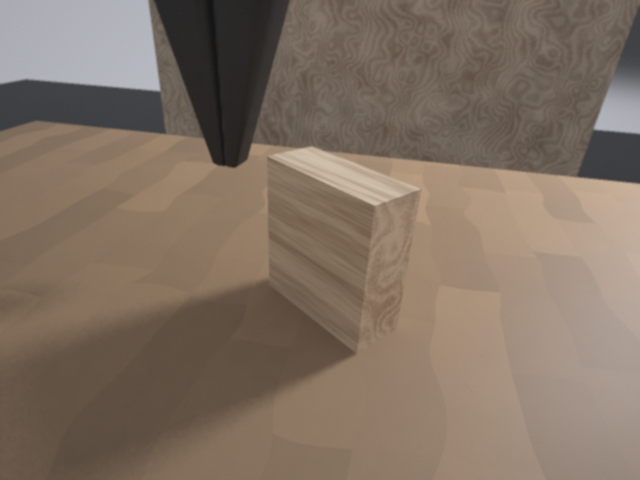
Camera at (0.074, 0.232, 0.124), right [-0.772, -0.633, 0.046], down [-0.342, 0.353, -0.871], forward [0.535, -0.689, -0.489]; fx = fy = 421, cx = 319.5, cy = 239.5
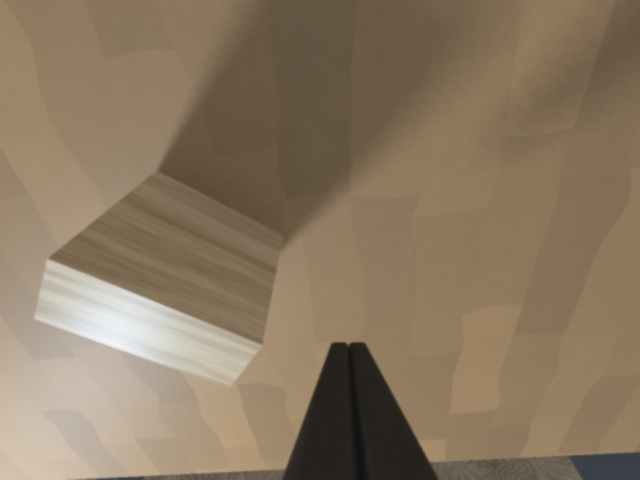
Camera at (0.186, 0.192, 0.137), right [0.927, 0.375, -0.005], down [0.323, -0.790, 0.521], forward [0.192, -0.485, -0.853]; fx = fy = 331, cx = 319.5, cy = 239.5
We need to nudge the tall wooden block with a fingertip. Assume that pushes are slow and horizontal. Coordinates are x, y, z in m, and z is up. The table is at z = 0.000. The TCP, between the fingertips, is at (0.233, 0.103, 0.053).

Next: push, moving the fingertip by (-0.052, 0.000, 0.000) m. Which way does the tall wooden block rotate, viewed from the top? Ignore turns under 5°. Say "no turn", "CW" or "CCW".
no turn

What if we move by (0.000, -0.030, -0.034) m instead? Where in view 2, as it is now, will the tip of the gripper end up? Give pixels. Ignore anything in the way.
(318, 334)

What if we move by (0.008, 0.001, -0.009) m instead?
(365, 336)
